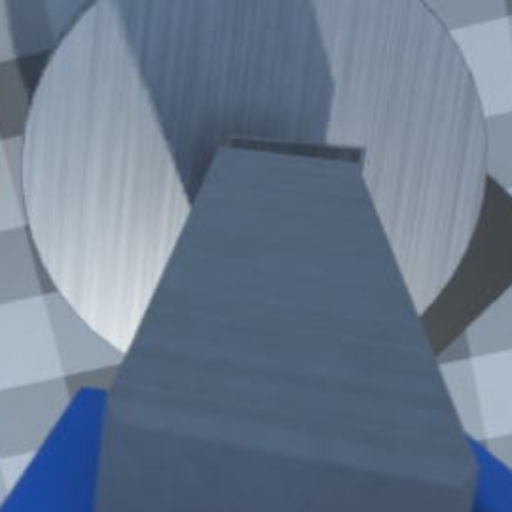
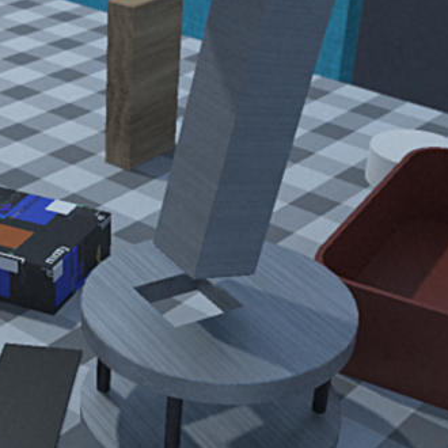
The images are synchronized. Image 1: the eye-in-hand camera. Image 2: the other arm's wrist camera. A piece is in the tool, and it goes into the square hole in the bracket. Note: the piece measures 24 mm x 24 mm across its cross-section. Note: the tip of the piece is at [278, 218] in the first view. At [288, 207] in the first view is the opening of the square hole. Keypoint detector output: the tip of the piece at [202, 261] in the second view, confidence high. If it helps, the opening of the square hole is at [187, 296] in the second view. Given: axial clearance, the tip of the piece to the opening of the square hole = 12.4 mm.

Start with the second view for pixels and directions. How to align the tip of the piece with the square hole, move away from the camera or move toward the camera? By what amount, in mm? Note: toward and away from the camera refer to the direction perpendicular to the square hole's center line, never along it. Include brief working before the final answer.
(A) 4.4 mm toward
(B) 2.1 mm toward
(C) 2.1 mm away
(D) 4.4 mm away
The second view: tip at [202, 261], square hole at [187, 296]
The first view: tip at [278, 218], square hole at [288, 207]
Let g be the gap along the axis, d the offset away from the second view's camera, and s the offset to the right in the second view
s ≈ 3.9 mm
In the second view it looks 11.6 mm out along the axis: 0.85 g + 0.53 d = 11.6
In the first view it looks -2.7 mm across the axis (right is positive): -0.99 d - 0.16 s = -2.7
Solving: g = 12.3 mm, d = 2.1 mm
=> B
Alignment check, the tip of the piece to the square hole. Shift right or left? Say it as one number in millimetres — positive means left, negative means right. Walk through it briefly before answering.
Tip at [202, 261], square hole at [187, 296]
Gap along the axis ≈ 12.4 mm
Pushed straight in, it lands at [199, 294]
Its miss has a component of 12.1 px right
Scale that way ≈ 3.09 px/mm
Offset = 12.1 / 3.09 = 3.9 mm
=> 3.9
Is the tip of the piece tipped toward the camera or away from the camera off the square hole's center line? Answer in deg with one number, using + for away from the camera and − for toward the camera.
-6
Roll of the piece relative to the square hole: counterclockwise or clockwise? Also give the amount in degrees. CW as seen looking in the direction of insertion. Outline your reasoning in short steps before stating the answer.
Across its tip, its midline runs from [174, 263] to [229, 259]
Matched to the square hole, that would run from [174, 263] to [229, 259]
So it's rolled about 0°
=> 0°
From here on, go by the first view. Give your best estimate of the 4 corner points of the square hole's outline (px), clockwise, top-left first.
[232, 138], [362, 150], [343, 274], [217, 262]
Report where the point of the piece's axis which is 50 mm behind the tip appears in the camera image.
[275, 302]
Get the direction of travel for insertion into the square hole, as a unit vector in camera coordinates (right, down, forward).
[0.05, -0.19, 0.98]
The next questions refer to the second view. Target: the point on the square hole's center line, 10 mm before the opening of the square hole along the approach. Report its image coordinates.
[189, 270]
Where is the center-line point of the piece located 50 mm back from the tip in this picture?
[242, 112]
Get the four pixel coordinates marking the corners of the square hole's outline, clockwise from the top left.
[135, 288], [198, 270], [241, 305], [175, 325]
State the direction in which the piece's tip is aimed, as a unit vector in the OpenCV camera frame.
[-0.20, 0.88, 0.44]
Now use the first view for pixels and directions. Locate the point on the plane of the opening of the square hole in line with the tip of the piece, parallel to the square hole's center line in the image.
[266, 202]
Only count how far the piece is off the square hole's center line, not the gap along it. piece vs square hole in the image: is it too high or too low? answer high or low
high
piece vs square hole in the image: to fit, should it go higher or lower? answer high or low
low
